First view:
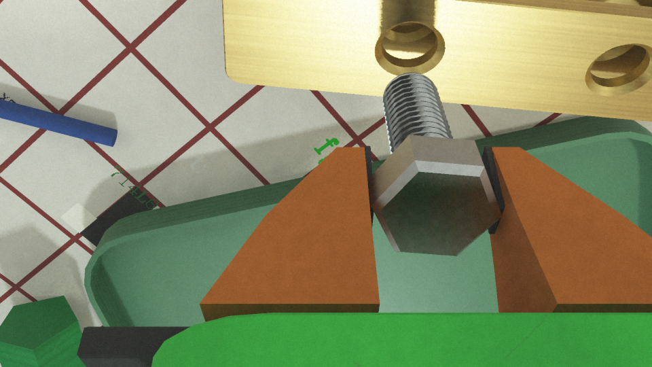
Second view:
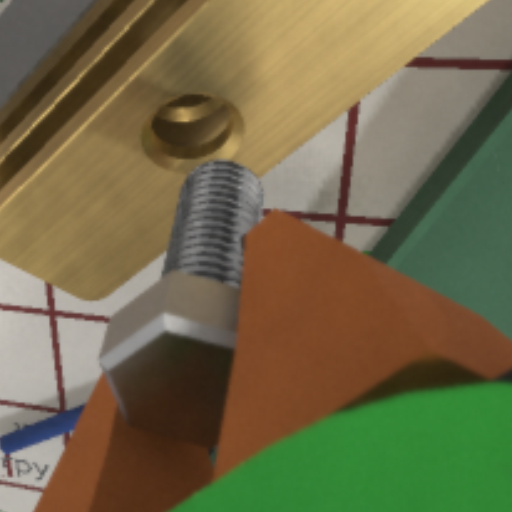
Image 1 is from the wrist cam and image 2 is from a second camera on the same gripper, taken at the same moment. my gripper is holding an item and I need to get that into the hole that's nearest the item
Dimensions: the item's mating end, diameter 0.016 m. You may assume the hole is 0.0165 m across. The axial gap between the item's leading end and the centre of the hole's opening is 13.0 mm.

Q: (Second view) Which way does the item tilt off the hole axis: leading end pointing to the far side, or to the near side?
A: Far side
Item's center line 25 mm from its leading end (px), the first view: [420, 142]
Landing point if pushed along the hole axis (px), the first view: [407, 66]
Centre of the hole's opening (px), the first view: [409, 50]
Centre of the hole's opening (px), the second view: [192, 134]
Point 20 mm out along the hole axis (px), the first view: [413, 98]
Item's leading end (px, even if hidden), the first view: [409, 96]
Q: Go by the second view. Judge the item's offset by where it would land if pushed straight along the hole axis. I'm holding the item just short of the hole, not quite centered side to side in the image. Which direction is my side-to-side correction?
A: Leftward.
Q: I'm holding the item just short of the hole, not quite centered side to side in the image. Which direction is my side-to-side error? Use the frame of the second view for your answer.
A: Rightward.
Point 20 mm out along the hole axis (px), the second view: [201, 206]
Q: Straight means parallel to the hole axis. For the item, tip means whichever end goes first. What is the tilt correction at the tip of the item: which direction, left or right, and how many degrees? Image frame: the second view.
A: Left, 9.9°
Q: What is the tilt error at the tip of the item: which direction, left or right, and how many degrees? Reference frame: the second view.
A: Right, 9.9°
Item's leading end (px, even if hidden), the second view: [222, 192]
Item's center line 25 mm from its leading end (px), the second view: [209, 272]
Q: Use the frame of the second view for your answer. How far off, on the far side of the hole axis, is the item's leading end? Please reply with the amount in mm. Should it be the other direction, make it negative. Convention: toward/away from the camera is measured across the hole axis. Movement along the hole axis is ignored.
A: 4
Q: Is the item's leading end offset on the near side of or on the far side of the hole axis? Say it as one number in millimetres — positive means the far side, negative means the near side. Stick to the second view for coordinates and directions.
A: 4
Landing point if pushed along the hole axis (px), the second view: [215, 147]
